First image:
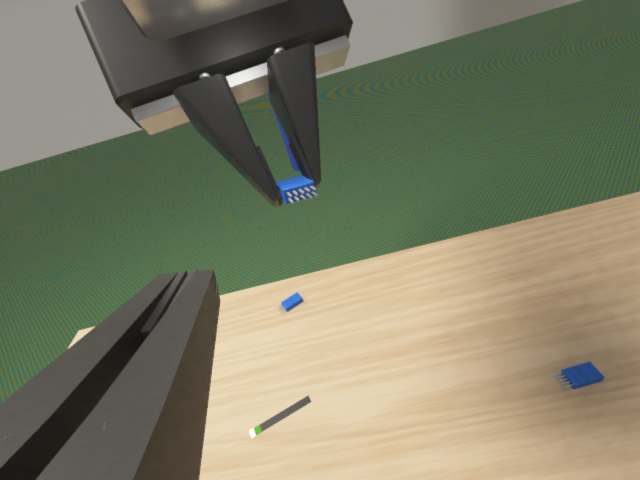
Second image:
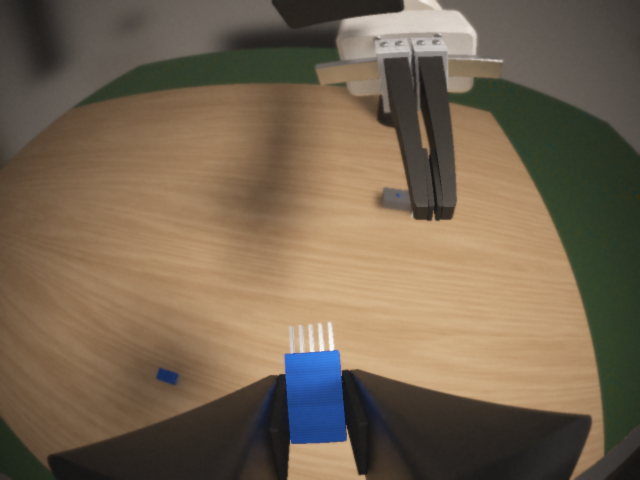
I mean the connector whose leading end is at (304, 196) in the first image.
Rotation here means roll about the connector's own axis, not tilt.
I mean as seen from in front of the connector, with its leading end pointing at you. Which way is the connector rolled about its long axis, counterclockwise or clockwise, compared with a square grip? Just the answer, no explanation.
clockwise
